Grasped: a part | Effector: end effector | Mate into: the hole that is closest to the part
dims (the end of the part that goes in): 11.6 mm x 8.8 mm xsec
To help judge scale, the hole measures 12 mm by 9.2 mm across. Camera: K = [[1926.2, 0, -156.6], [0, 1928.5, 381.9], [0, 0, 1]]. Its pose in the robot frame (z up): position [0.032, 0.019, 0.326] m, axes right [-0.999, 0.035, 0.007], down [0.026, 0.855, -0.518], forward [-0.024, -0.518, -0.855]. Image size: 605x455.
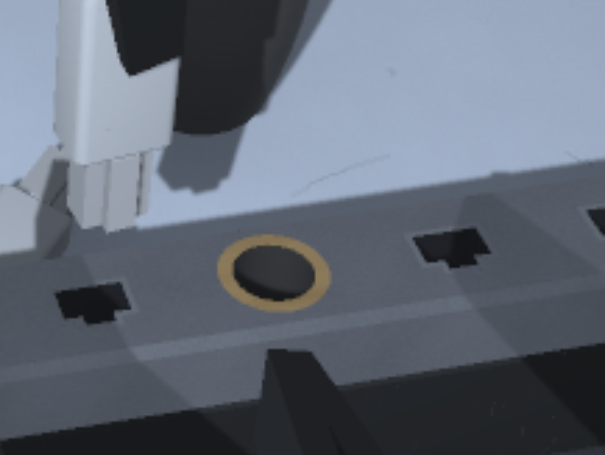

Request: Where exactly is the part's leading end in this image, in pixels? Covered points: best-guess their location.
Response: (107, 210)

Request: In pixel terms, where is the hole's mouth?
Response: (92, 300)

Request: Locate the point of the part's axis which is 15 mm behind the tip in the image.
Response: (112, 137)

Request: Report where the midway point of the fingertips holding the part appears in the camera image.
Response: (130, 22)

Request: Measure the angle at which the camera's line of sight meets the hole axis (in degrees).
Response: 46

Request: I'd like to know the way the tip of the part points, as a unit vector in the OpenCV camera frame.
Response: [0.04, 0.72, 0.70]

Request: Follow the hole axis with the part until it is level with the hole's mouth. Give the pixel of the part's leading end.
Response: (99, 299)

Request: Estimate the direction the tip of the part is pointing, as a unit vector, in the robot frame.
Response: [-0.04, 0.25, -0.97]

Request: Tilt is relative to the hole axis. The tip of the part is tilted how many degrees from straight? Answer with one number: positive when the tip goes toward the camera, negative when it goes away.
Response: +2°

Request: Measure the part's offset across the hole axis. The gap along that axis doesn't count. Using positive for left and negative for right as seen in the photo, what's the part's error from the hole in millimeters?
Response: -1 mm

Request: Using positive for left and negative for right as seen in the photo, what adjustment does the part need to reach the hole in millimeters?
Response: +1 mm

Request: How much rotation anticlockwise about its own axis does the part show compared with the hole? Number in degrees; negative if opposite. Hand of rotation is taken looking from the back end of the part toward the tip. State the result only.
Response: +7

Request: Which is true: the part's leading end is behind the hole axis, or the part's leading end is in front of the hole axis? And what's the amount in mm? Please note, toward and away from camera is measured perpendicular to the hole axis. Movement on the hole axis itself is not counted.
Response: 0 mm

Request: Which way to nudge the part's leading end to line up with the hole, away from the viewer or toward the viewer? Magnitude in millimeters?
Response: 0 mm

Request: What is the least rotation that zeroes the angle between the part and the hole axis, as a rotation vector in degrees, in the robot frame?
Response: [-2, 0, 0]

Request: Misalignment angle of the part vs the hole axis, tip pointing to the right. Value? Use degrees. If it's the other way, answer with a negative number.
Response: +1

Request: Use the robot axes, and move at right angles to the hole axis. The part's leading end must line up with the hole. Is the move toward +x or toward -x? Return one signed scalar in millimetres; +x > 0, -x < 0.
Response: +1

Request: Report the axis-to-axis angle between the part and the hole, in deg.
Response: 2
